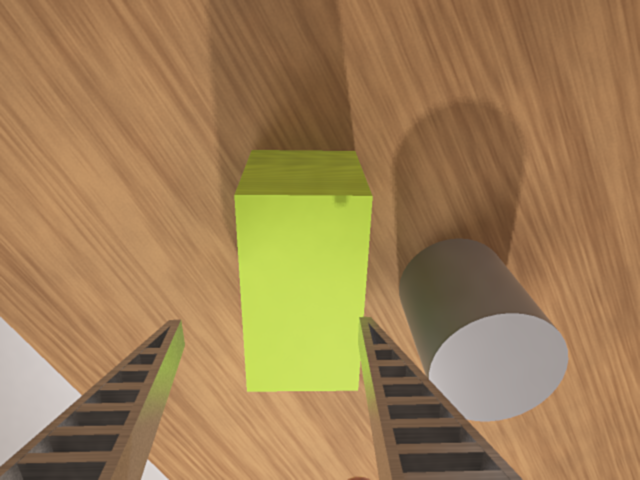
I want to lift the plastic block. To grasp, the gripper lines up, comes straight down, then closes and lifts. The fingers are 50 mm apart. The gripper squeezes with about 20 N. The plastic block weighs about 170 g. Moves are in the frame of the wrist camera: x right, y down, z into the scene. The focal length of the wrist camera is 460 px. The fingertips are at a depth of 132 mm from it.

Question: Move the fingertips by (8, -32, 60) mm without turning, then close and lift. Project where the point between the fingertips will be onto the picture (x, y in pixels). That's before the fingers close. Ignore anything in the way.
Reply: (304, 225)

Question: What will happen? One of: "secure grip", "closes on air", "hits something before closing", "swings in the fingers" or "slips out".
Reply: secure grip

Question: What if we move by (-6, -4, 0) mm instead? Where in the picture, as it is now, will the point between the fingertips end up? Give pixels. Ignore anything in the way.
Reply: (249, 316)

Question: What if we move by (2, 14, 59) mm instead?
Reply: (290, 336)

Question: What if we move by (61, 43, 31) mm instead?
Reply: (452, 434)

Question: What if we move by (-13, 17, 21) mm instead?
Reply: (238, 370)
